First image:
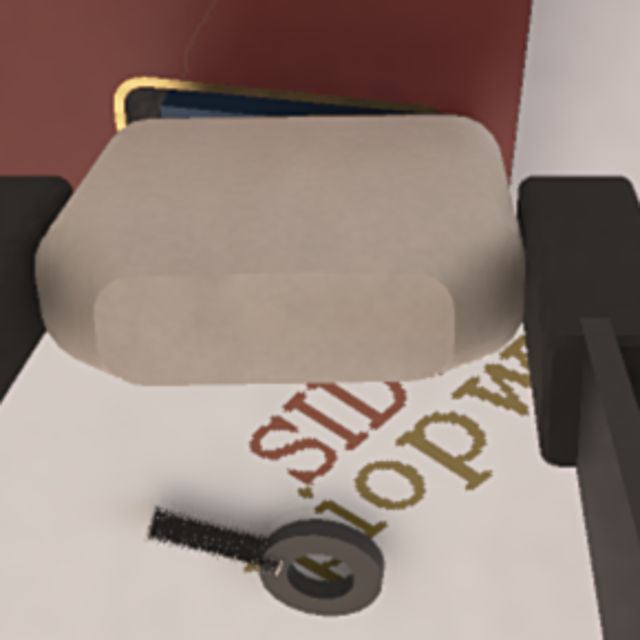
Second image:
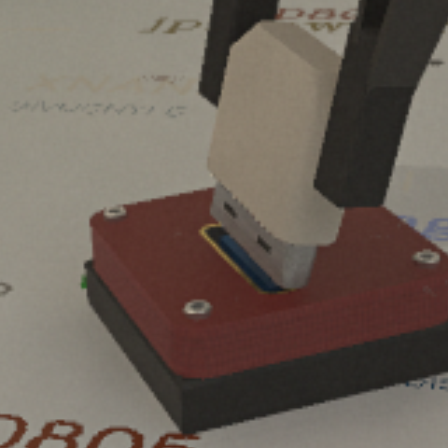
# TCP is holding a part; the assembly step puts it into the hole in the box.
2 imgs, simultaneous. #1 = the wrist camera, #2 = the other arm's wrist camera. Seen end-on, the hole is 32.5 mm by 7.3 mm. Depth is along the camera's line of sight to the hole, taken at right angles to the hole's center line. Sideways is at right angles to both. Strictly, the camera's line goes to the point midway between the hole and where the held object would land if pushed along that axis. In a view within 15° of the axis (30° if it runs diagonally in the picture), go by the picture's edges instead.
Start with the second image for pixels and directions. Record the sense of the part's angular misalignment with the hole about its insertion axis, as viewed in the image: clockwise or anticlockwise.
anticlockwise
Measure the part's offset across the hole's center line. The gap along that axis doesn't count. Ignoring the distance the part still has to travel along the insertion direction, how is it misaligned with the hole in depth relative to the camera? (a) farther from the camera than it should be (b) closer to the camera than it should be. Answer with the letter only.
b
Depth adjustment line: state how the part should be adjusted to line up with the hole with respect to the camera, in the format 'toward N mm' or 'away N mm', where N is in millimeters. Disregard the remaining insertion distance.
away 3.0 mm
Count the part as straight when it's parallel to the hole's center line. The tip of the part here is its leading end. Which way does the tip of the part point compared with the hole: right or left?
Left
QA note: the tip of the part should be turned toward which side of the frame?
Right
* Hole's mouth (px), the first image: (284, 130)
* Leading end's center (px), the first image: (312, 147)
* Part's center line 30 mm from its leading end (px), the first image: (285, 281)
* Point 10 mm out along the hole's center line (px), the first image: (264, 184)
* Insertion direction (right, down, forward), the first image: [0.08, -0.58, 0.81]
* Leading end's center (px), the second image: (257, 247)
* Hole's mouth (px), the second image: (248, 256)
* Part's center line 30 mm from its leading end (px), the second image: (295, 89)
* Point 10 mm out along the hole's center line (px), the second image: (248, 206)
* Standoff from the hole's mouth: 3.1 mm
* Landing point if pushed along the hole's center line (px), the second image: (257, 263)
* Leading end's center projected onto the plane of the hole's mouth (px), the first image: (317, 132)
